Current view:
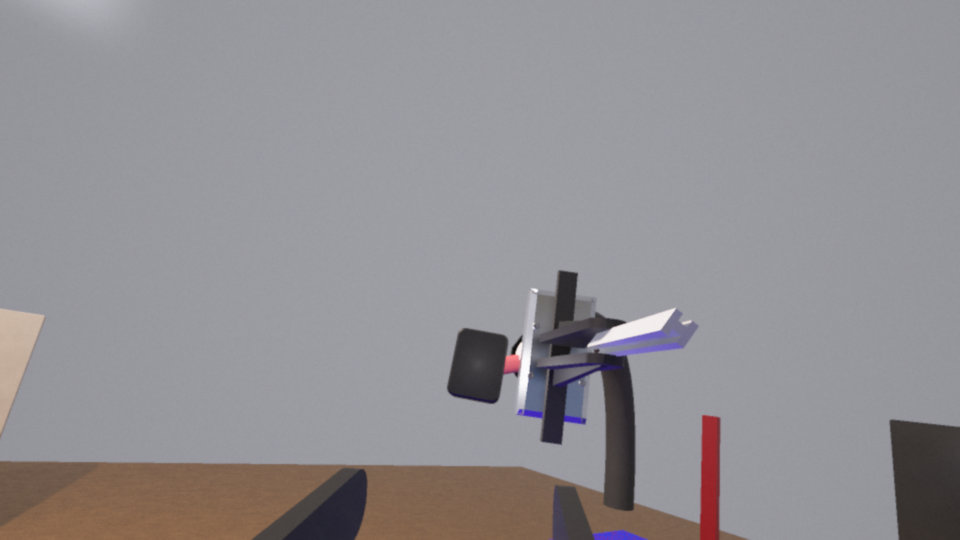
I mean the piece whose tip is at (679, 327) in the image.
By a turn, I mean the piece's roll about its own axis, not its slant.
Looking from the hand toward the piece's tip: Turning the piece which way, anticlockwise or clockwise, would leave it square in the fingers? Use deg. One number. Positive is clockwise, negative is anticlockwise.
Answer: 31
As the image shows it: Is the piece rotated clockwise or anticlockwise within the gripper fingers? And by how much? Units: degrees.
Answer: 31° clockwise
